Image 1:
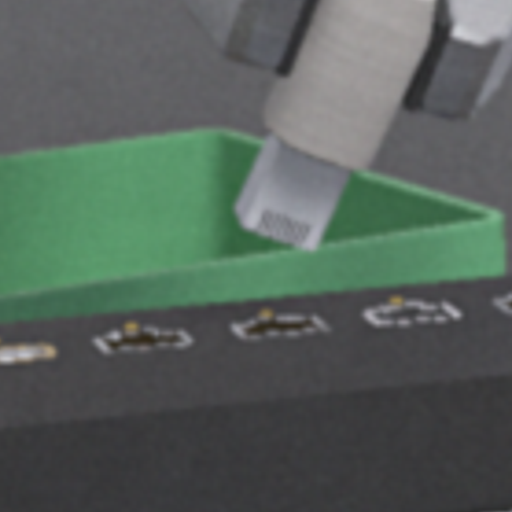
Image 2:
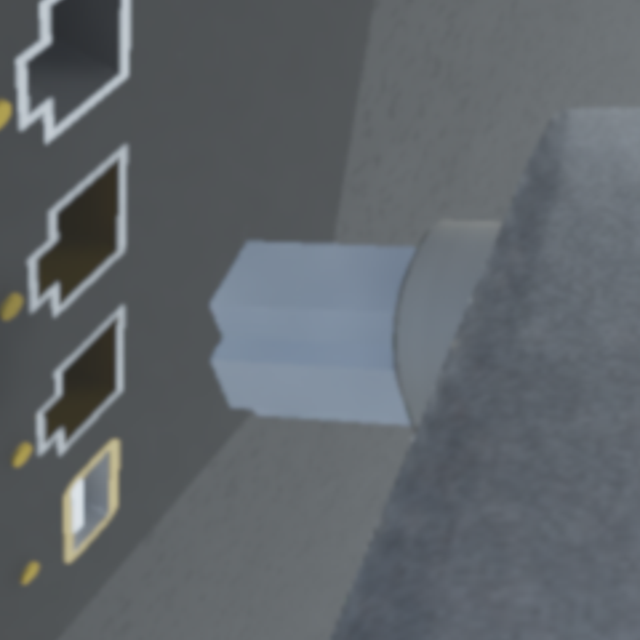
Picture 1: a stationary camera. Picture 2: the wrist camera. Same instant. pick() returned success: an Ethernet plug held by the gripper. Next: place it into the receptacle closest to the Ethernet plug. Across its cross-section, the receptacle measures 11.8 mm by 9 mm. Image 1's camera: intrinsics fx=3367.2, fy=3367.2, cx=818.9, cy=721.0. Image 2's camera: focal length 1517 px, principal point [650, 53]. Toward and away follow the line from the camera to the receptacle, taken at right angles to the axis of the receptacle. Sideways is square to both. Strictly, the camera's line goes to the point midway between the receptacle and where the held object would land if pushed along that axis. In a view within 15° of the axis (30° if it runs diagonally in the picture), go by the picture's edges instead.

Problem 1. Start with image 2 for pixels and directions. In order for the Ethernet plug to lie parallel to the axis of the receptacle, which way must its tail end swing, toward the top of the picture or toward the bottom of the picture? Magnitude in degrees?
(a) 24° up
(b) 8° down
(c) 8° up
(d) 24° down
d
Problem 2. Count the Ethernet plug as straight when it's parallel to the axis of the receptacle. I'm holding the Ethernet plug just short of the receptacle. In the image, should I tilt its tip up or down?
Up
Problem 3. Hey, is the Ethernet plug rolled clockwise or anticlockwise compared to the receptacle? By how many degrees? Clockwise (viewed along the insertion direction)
Clockwise, 2°
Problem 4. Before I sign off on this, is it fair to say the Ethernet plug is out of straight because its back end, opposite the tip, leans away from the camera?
No
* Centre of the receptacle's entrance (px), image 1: [279, 327]
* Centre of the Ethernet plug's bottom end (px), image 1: [273, 230]
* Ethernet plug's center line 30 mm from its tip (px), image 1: [355, 54]
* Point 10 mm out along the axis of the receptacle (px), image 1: [275, 262]
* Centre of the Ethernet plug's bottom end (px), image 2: [248, 328]
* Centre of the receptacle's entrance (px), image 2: [88, 232]
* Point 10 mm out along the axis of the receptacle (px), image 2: [195, 296]
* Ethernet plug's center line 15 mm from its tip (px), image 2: [435, 338]
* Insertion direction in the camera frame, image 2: [-0.87, -0.46, 0.16]
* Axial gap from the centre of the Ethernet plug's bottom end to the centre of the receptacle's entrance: 1.49 cm
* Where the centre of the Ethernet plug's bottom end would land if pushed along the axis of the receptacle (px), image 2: [88, 232]
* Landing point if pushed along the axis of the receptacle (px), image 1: [279, 327]
